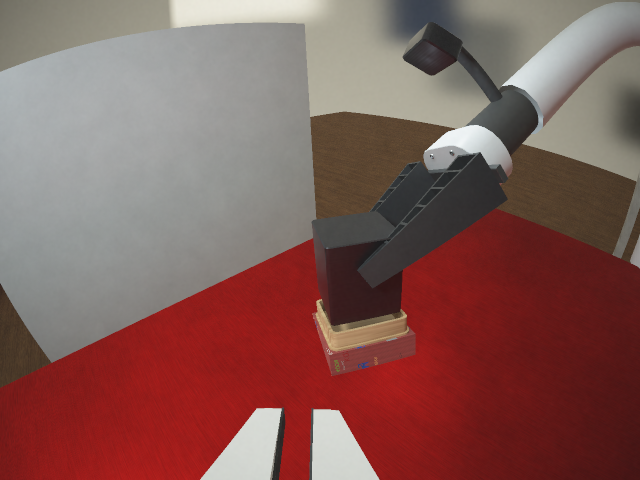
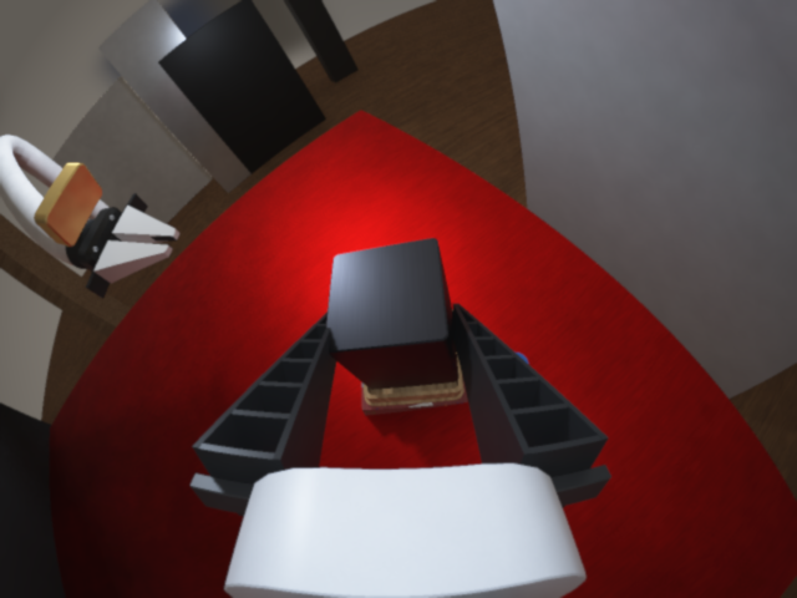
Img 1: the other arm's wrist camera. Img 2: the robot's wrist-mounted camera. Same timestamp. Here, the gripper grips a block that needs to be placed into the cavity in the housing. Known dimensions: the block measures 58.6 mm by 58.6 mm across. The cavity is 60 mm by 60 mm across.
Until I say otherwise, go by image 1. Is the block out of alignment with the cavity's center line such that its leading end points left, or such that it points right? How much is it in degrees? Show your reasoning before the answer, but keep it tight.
Leading end at (357, 299)
50 mm back along its center line: (355, 247)
If it were straight, that would be at (353, 244)
The difference has a component of 2.1 px right
At about 1.25 px/mm, that's 2.1 / 1.25 = 1.7 mm
Its back end leans asin(1.7 / 50) = 2° that way, so its leading end points left
=> 2° left

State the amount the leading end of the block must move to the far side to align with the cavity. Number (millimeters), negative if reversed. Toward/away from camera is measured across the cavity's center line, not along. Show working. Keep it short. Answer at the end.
Image 1: leading end at (357, 299), cavity at (358, 308)
Image 2: leading end at (411, 344), cavity at (410, 349)
Let g be the gap along the axis, d the offset away from image 1's camera, and s the offset to the right in image 1
s ≈ -0.9 mm
In image 1 it looks 7.6 mm out along the axis: 0.88 g + 0.47 d = 7.6
In image 2 it looks 1.2 mm across the axis (right is positive): 0.94 d - 0.35 s = 1.2
Solving: g = 8.1 mm, d = 0.9 mm
=> -0.9

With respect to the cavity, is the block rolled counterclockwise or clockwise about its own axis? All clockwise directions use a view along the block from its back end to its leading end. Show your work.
Across its leading end, its midline runs from (324, 305) to (388, 293)
Matched to the cavity, that would run from (325, 306) to (387, 293)
So it's rolled about 2° clockwise
=> clockwise

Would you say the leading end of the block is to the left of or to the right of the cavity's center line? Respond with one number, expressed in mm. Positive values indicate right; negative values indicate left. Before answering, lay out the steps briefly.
Leading end at (357, 299), cavity at (358, 308)
Gap along the axis ≈ 8.1 mm
Pushed straight in, it lands at (357, 308)
Its miss has a component of 1.1 px left
Scale that way ≈ 1.15 px/mm
Offset = 1.1 / 1.15 = 1.0 mm
=> -1.0

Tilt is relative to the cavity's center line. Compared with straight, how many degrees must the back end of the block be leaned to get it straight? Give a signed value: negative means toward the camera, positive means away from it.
+8°

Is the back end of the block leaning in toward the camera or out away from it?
toward
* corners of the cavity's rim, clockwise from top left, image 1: (318, 300), (378, 289), (404, 316), (333, 332)
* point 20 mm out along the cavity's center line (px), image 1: (357, 287)
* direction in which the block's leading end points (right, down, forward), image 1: [0.08, 0.91, 0.40]
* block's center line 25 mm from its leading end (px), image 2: (402, 328)
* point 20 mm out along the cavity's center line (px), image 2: (408, 338)
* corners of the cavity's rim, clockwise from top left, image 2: (366, 315), (448, 307), (459, 388), (367, 395)
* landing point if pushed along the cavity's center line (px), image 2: (411, 348)

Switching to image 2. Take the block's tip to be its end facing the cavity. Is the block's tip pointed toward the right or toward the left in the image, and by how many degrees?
Toward the right, 9°

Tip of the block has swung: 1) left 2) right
2
